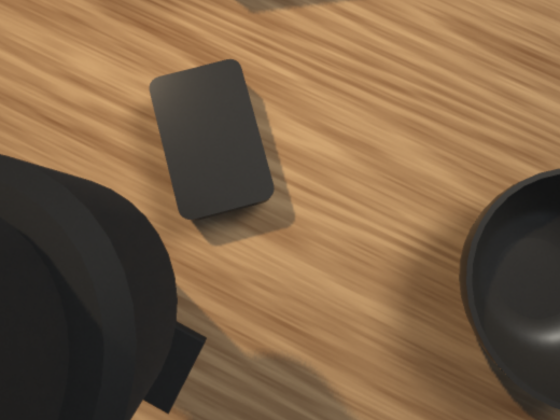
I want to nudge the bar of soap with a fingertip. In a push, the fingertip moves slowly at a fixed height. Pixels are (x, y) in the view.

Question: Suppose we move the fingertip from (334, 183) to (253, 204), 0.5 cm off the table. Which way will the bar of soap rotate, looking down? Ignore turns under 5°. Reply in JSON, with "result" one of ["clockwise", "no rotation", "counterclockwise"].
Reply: {"result": "clockwise"}
